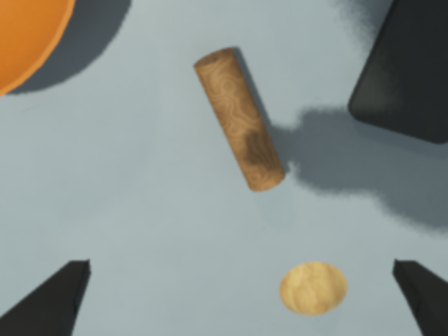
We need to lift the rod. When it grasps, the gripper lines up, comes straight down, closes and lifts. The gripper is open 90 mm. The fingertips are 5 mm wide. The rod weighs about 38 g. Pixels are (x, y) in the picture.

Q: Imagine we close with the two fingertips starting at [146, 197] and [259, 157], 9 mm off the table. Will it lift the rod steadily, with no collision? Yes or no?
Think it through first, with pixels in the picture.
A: Way in: a finger hits the rod at [263, 172].
Answer: No
